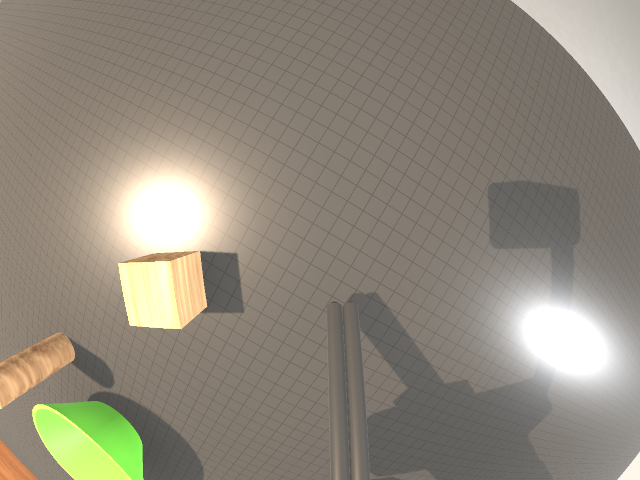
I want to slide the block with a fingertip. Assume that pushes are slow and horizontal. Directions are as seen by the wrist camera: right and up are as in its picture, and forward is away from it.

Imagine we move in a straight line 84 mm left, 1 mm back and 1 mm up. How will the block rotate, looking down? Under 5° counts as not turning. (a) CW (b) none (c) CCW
a

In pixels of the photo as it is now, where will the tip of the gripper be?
[168, 296]

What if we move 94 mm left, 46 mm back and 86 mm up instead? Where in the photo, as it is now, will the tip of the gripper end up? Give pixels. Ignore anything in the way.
[104, 94]
